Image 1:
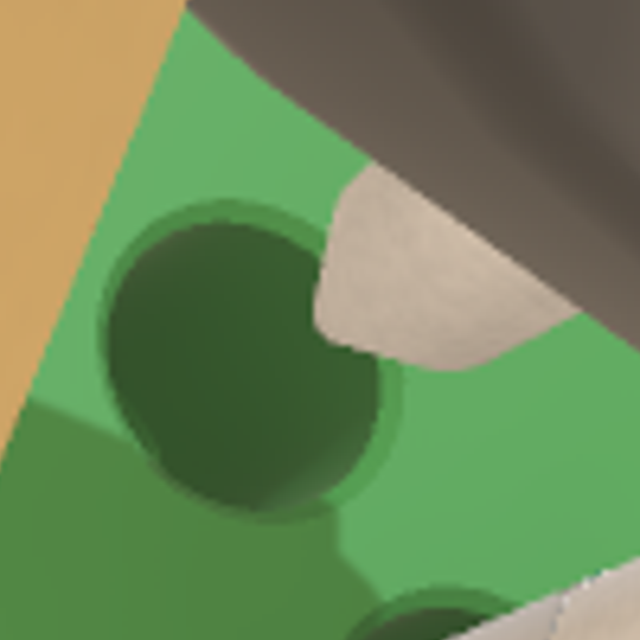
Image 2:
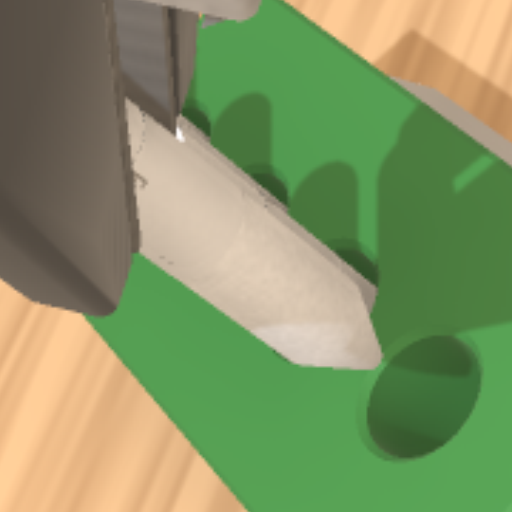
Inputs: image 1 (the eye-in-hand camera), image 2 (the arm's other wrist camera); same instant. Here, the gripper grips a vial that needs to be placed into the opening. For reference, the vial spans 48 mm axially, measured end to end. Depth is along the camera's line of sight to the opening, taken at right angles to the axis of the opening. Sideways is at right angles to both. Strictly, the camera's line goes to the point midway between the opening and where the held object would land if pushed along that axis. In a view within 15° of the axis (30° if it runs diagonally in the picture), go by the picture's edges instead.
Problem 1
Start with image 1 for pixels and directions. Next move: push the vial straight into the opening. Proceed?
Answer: Yes. It's lined up and straight, so guide it straight in.
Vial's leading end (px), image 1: x=337, y=317
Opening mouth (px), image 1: x=254, y=360
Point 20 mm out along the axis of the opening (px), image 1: x=491, y=222
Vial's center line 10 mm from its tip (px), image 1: x=458, y=246
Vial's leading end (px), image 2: x=372, y=359
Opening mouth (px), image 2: x=417, y=392
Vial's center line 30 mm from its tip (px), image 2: x=152, y=191
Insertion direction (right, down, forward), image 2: [0.61, 0.40, 0.68]
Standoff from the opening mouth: 7 mm
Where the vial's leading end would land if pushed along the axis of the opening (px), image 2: x=416, y=392
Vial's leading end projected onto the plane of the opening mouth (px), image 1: x=258, y=362
